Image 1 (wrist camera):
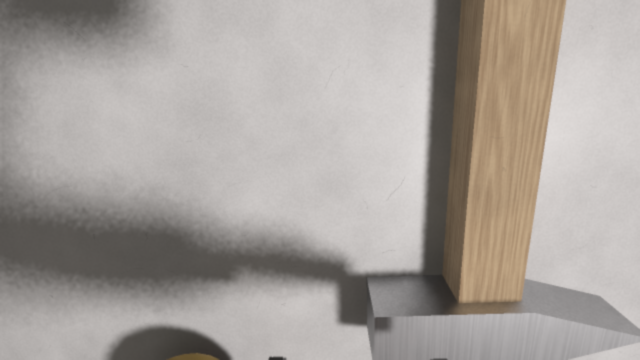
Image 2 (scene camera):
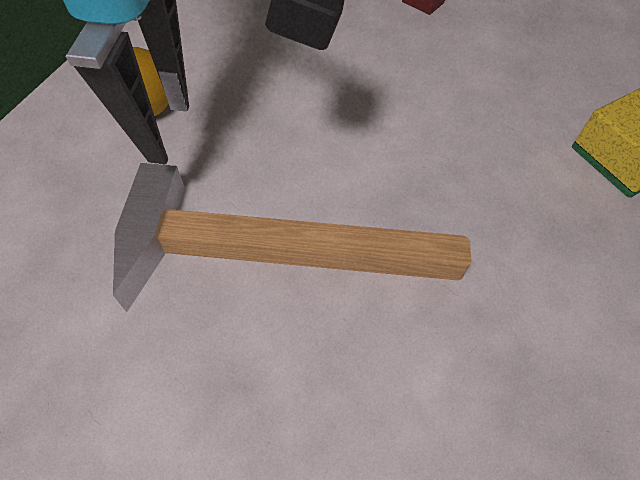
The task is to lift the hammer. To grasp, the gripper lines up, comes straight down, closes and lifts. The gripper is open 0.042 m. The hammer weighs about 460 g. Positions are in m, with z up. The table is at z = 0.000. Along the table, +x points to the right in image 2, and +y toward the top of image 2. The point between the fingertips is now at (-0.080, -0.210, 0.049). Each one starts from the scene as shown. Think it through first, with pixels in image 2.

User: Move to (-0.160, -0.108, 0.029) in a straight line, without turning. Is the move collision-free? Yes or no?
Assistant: Path of the gripper's tip: (169, 133) to (95, 56)
Height above the table: 0.049 m to 0.029 m
After 0.042 m, a finger hits the ball at (147, 79).
Answer: No

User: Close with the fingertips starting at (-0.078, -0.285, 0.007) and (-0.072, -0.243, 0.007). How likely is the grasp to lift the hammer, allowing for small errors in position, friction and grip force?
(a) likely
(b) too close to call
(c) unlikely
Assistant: Open fingertips: (170, 263) and (188, 211)
Their height above the table: 0.007 m
Way in: clear.
The fingers overlap it by 0.012 m from their tips.
Width at the pads: 0.023 m
Once gripped, the pads press on it head-on.
Weight: about 460 g
Center of mass: (166, 225), 0.009 m horizontally from the middle of where it's gripped
The pads can hold that.
Answer: a

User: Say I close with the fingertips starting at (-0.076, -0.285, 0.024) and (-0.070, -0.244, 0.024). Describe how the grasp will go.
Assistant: Open fingertips: (166, 251) and (185, 197)
Their height above the table: 0.024 m
Way in: clear.
Between the pads: nothing. They close 0.005 m short of it.
Answer: The fingers miss it, and close on air.

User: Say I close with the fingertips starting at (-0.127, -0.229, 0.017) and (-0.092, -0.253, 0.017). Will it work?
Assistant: Open fingertips: (108, 186) and (152, 214)
Their height above the table: 0.017 m
Way in: a finger hits the hammer at (144, 213).
Answer: No.

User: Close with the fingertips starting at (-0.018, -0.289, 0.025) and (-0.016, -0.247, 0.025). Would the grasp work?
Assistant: Open fingertips: (257, 255) and (265, 200)
Their height above the table: 0.025 m
Way in: clear.
Between the pads: nothing. They close 0.006 m short of it.
Answer: No

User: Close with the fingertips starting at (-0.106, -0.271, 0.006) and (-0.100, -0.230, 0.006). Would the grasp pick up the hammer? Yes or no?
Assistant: Open fingertips: (131, 246) and (151, 196)
Their height above the table: 0.006 m
Way in: a finger hits the hammer at (129, 232).
Answer: No
